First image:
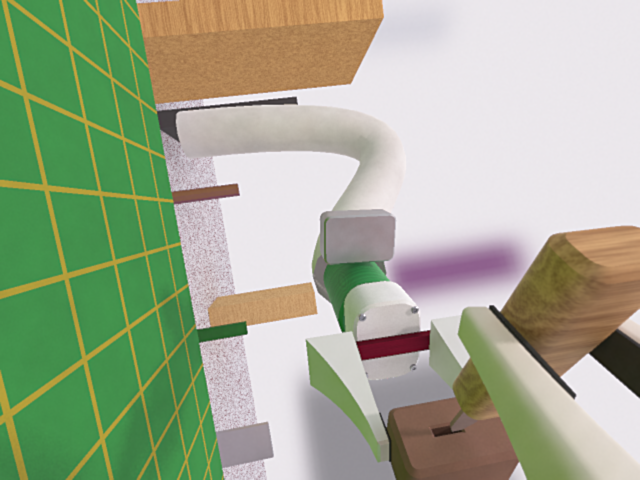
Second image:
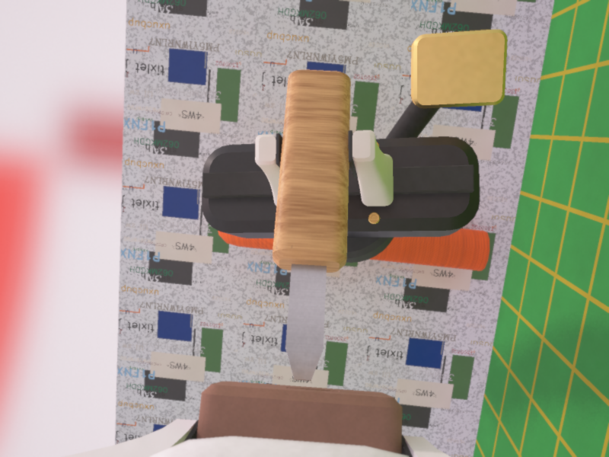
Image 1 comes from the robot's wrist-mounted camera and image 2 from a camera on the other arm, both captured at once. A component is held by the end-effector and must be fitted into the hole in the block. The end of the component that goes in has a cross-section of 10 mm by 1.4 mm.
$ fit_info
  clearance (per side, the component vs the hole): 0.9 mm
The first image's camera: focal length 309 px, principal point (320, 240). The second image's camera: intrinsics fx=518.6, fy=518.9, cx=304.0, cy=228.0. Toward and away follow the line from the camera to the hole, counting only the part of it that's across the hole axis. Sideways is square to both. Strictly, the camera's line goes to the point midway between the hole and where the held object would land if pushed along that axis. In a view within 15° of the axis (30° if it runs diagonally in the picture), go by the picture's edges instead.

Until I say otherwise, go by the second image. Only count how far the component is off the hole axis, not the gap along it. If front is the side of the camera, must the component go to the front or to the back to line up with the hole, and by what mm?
To the front, 1.7 mm.
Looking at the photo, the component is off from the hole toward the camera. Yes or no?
No
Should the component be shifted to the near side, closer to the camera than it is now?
Yes
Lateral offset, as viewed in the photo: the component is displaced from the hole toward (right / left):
Left
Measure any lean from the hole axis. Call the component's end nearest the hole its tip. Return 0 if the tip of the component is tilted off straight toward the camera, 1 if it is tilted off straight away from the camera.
0
